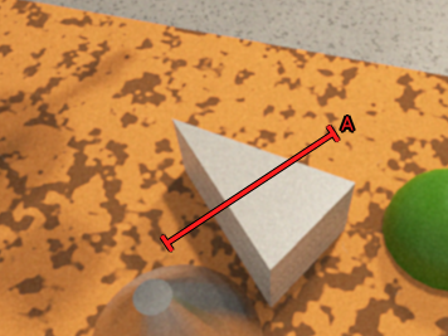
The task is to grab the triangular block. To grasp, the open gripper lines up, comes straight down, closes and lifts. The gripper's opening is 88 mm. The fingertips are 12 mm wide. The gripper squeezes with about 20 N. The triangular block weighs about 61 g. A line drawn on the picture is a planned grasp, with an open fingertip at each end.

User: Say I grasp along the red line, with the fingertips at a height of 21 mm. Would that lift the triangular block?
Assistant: Yes
